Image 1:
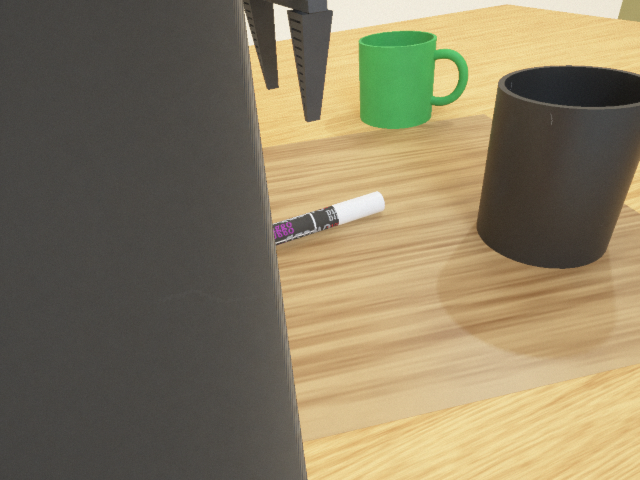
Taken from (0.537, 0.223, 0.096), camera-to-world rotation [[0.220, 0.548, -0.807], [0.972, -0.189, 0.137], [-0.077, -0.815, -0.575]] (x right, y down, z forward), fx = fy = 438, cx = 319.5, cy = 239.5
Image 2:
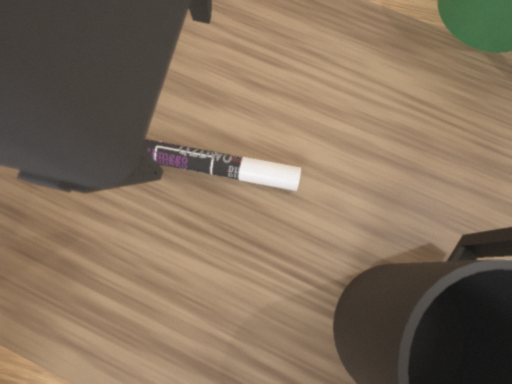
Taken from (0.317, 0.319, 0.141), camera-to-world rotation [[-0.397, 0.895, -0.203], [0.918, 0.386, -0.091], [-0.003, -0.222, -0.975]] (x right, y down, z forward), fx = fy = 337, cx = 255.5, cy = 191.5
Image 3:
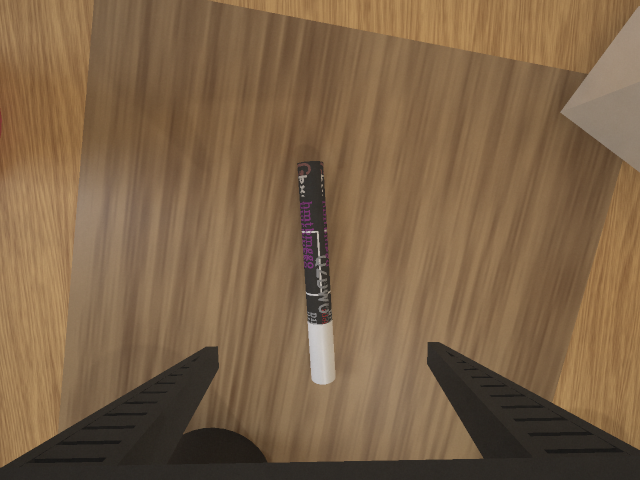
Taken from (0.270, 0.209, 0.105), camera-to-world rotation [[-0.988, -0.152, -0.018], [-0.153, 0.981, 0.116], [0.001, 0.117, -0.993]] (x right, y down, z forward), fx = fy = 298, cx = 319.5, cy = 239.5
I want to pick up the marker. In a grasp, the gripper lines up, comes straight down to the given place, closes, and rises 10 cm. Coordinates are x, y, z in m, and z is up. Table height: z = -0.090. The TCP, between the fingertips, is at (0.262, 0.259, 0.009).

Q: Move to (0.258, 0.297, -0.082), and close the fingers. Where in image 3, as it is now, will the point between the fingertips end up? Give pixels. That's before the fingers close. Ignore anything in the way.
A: (318, 340)

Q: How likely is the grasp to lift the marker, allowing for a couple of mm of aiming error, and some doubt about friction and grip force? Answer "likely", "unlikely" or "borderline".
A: likely
